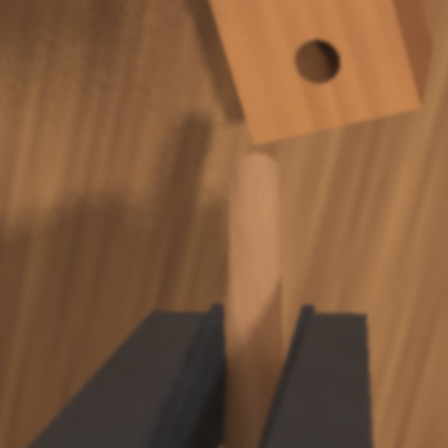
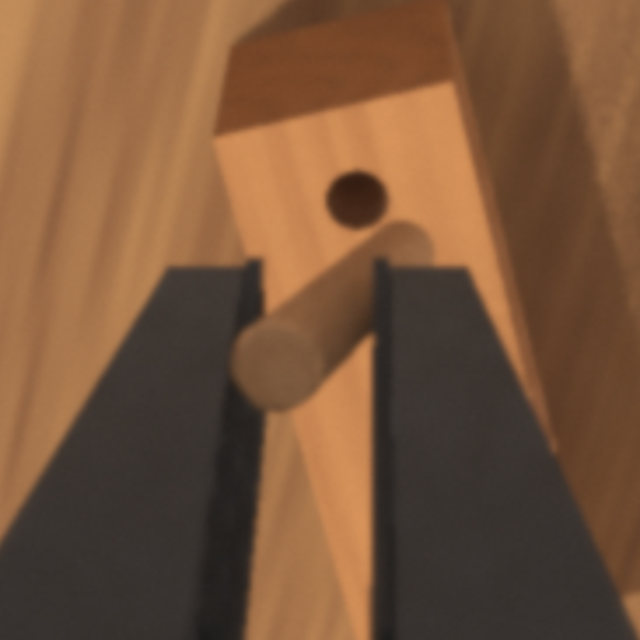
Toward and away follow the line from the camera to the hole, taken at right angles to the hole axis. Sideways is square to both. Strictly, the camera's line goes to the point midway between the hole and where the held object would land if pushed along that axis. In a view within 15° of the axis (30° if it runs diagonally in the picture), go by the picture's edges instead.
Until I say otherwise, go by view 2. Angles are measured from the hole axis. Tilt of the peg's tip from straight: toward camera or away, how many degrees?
Away, 15°

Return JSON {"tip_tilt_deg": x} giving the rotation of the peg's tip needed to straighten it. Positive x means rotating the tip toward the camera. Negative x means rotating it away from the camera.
{"tip_tilt_deg": 15}

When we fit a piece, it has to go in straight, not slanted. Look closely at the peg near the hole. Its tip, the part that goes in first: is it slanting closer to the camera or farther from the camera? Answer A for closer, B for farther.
B

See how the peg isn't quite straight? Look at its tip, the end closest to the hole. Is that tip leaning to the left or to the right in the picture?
Right

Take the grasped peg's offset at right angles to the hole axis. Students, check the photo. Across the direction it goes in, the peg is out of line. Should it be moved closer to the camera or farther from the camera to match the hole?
Farther

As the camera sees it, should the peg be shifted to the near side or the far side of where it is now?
the far side

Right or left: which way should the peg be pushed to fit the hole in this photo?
It should be pushed to the left.

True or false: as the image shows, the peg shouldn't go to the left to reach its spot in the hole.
False

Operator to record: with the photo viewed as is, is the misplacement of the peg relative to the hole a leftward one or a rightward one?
Rightward
